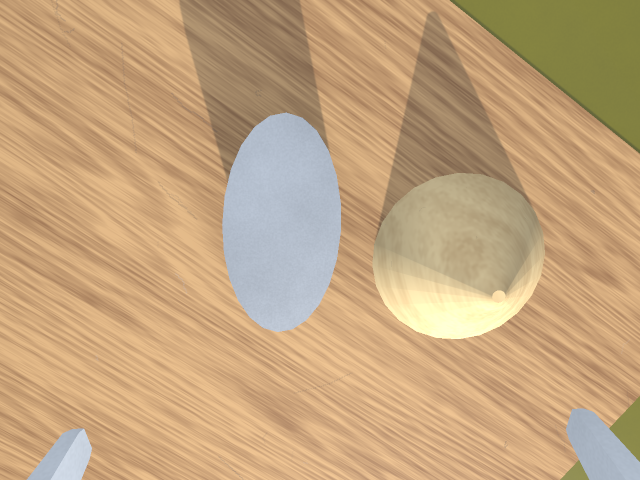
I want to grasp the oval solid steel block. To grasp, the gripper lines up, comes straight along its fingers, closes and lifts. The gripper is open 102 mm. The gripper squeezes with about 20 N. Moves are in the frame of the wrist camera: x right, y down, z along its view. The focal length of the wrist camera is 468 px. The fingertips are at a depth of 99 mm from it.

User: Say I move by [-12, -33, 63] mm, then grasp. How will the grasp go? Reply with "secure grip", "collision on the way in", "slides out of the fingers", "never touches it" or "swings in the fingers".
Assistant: never touches it

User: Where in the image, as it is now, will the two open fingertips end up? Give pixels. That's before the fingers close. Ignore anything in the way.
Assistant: [143, 267] and [438, 255]

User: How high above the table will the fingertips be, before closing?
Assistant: 50 mm
